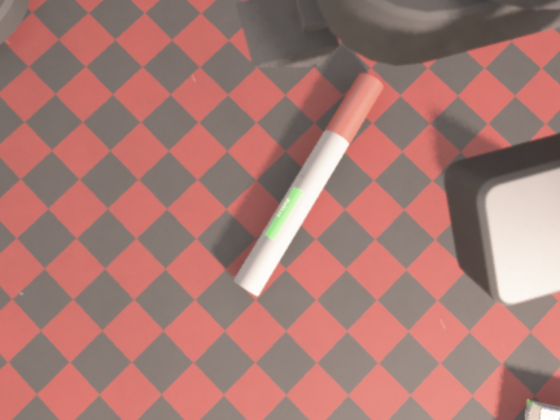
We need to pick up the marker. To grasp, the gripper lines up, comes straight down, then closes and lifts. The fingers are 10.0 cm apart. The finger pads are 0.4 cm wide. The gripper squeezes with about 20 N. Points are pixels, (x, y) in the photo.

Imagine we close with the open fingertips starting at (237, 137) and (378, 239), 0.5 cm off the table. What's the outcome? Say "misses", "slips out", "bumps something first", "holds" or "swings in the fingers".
holds
